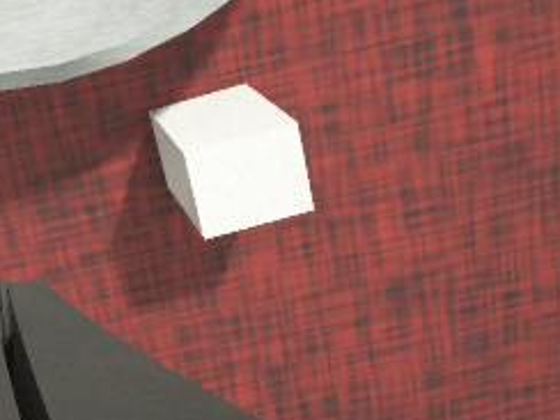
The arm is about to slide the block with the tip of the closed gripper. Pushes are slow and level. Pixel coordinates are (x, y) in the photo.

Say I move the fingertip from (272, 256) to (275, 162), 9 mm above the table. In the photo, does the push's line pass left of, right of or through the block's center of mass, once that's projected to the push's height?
Right of it

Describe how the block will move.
It slides, and turns counterclockwise by about 25° (seen from above).
